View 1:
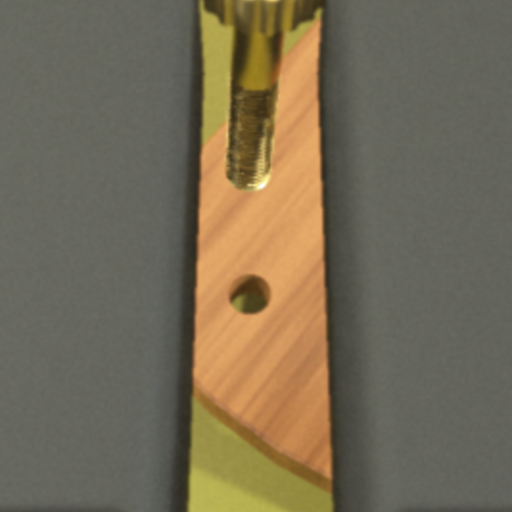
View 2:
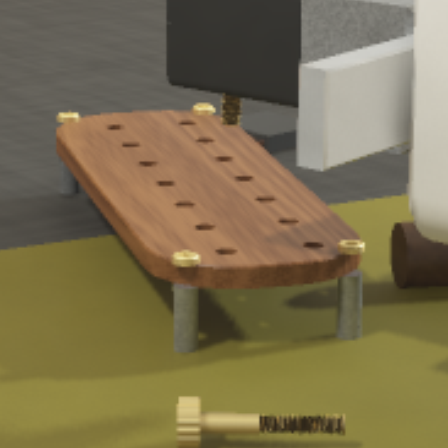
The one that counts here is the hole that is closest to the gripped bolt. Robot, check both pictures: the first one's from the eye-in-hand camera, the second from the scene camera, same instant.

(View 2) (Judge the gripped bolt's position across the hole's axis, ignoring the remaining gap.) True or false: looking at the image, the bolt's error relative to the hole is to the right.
True

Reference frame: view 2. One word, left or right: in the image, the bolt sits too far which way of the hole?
right

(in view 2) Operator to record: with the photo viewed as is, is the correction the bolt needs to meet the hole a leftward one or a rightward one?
Leftward
